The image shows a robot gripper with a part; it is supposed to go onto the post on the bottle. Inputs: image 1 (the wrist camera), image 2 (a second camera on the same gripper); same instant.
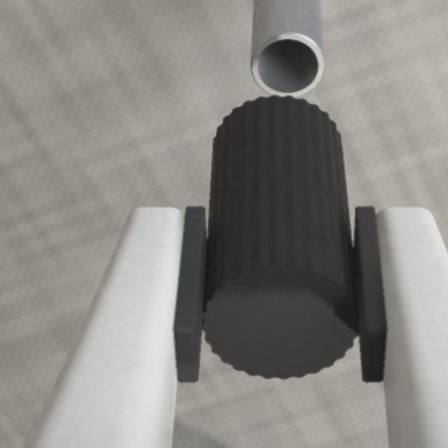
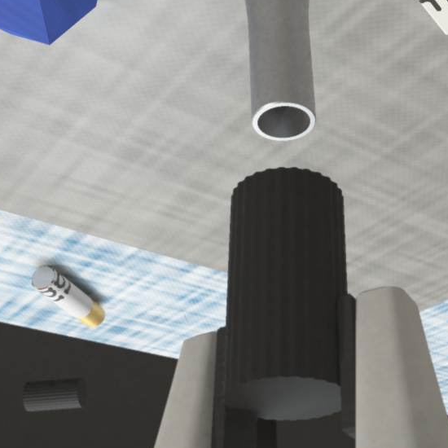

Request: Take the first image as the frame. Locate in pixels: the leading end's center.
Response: (277, 148)

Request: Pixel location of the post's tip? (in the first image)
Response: (287, 66)

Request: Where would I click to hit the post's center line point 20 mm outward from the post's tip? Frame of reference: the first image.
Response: (288, 144)

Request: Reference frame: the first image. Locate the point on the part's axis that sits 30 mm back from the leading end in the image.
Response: (281, 322)

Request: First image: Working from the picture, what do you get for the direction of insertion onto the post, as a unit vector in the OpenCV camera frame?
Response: [0.00, -0.49, 0.87]

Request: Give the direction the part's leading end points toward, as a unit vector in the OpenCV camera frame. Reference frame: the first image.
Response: [-0.01, -0.55, 0.83]

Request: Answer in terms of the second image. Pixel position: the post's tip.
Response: (283, 122)

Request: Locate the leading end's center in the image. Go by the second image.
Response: (287, 200)

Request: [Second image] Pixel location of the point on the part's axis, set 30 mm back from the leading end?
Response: (287, 396)

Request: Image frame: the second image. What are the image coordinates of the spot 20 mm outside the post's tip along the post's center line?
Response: (290, 232)

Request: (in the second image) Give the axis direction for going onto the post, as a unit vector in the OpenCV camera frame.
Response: [-0.06, -0.89, 0.45]

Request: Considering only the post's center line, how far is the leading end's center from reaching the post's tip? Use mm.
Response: 16 mm

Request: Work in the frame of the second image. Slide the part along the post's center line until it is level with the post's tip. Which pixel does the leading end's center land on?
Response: (282, 109)

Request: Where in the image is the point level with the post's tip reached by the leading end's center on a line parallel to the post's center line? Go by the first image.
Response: (277, 85)

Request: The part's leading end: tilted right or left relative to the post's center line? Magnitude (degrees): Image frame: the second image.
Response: Right, 3°

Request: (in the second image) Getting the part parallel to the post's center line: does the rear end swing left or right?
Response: Right

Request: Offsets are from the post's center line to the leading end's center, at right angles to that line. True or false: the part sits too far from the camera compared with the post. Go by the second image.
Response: False
